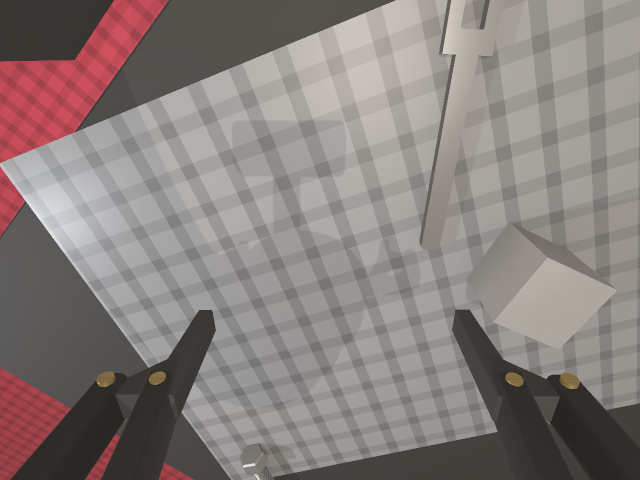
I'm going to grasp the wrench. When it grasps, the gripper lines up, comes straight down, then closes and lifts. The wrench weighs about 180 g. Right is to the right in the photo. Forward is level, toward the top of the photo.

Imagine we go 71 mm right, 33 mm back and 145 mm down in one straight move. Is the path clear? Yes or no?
No
